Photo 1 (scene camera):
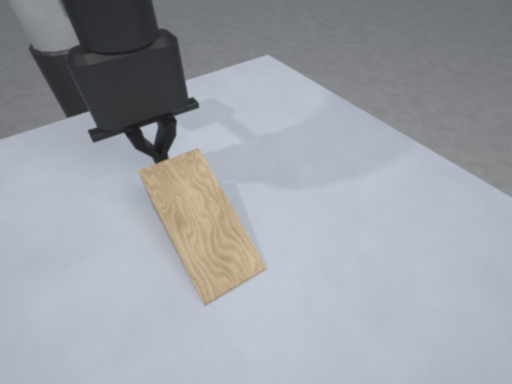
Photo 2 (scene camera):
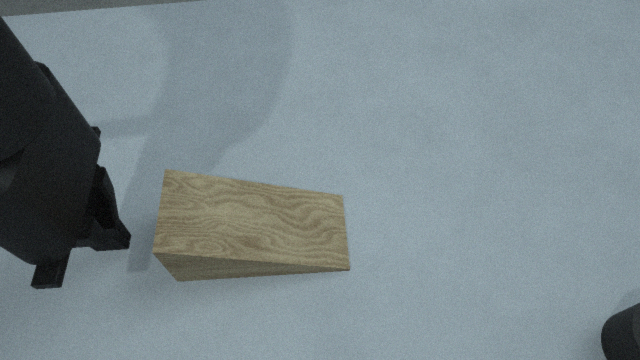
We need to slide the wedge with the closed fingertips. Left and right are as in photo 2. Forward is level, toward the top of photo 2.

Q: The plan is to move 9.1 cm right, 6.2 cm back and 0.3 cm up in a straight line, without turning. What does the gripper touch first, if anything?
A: The wedge
